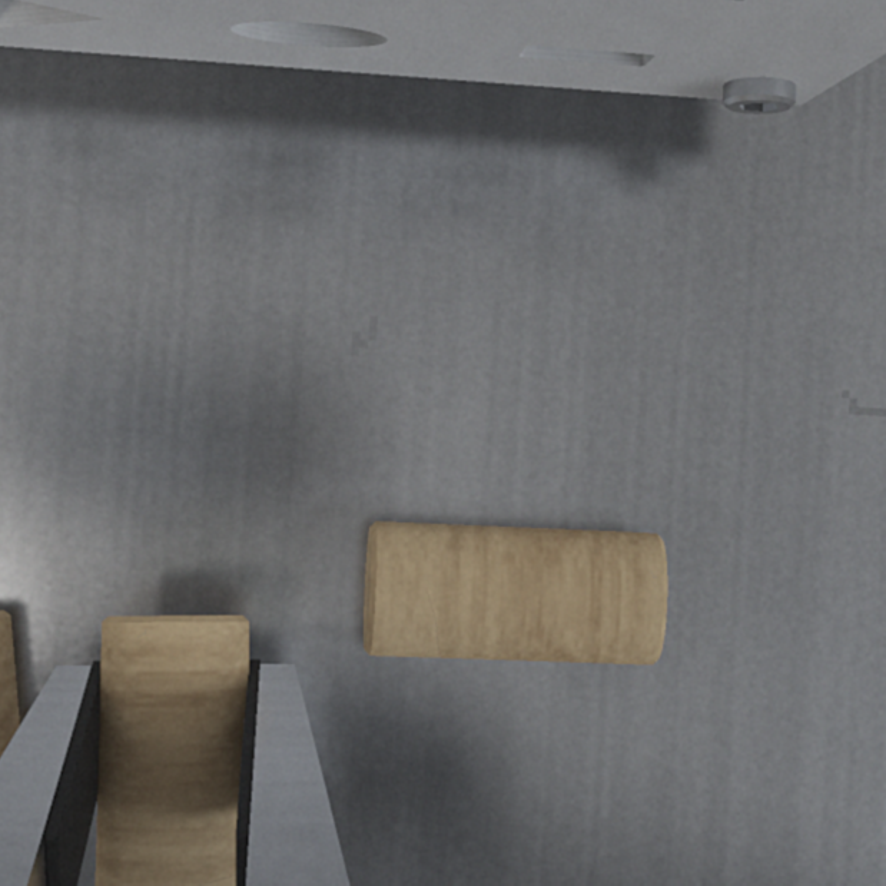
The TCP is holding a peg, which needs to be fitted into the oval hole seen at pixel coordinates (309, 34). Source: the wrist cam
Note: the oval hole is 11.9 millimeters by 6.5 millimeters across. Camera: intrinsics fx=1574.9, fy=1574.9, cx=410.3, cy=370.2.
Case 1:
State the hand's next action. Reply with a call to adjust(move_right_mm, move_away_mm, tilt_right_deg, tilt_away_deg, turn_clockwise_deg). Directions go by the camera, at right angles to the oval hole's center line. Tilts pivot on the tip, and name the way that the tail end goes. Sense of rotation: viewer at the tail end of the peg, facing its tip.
adjust(7.9, -10.4, -2, 6, 3)
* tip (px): [175, 615]
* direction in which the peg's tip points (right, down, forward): [0.00, -0.99, 0.15]
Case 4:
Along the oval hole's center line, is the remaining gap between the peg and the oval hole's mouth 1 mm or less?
no
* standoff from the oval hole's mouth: 44.9 mm
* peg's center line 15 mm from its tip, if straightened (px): [165, 806]
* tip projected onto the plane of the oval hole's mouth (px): [206, 60]
